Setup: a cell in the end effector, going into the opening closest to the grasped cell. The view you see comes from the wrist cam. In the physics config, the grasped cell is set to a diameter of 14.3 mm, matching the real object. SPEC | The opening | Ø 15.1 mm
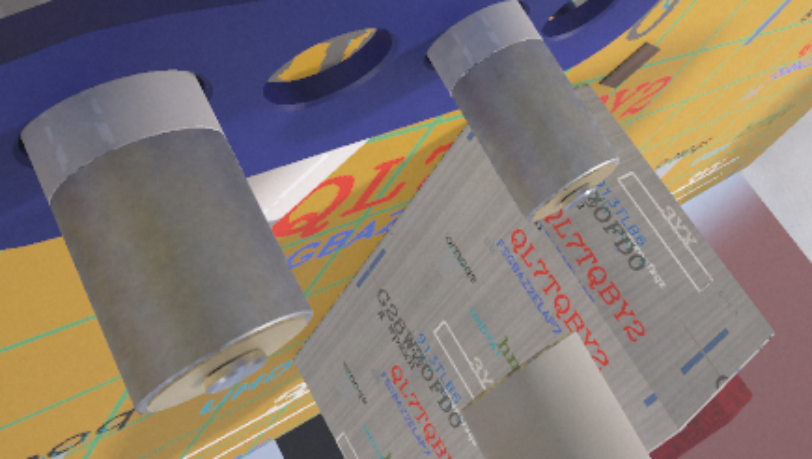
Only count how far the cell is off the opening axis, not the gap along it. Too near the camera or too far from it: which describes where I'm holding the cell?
Too far from it.
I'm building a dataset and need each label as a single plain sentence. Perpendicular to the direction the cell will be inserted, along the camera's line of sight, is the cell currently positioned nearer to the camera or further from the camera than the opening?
It is positioned further from the camera.
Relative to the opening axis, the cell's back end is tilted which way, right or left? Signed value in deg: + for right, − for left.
-0.2
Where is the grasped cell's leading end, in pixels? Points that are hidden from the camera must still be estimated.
(518, 367)
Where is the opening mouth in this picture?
(332, 70)
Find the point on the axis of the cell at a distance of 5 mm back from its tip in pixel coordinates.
(541, 409)
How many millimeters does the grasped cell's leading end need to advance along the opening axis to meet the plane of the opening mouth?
39.5 mm
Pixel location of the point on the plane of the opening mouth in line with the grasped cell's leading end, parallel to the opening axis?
(354, 75)
